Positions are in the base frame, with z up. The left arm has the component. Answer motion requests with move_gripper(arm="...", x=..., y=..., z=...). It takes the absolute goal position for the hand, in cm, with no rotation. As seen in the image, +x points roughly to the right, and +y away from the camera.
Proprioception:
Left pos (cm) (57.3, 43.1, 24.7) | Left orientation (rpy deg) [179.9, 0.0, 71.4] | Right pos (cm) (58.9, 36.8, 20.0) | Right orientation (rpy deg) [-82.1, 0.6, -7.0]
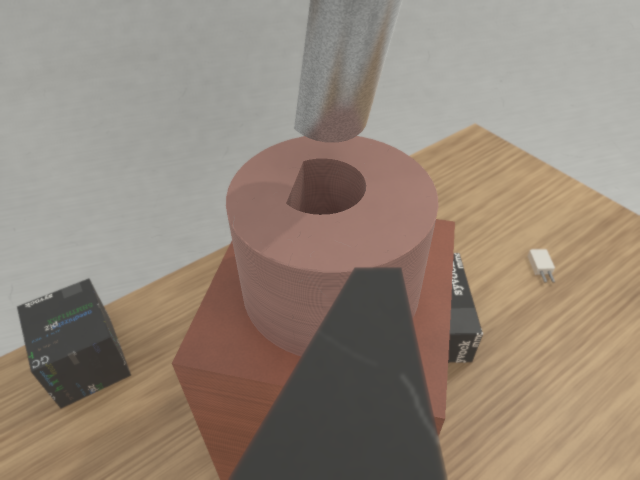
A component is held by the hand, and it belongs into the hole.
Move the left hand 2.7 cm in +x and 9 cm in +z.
move_gripper(arm="left", x=60.0, y=43.1, z=33.7)
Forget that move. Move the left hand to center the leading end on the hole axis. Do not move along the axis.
move_gripper(arm="left", x=57.1, y=42.8, z=24.7)
